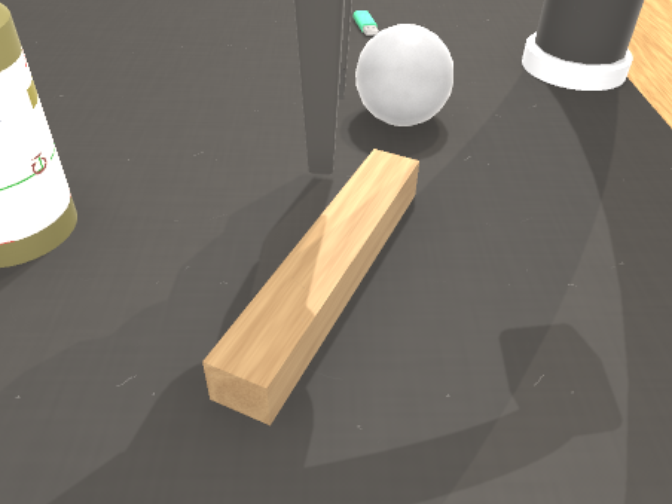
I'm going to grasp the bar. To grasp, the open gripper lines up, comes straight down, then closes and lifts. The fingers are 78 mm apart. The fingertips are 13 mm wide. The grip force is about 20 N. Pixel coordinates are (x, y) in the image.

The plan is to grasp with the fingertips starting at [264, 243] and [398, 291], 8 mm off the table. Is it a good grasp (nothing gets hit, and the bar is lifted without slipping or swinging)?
Yes.
